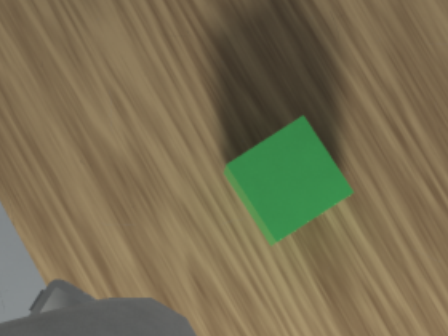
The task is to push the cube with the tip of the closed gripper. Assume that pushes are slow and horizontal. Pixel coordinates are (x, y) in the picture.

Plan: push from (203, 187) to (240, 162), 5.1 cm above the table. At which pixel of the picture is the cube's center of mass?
(286, 182)

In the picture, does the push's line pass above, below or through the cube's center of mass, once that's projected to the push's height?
Above it

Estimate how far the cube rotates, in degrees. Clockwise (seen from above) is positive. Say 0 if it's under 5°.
18
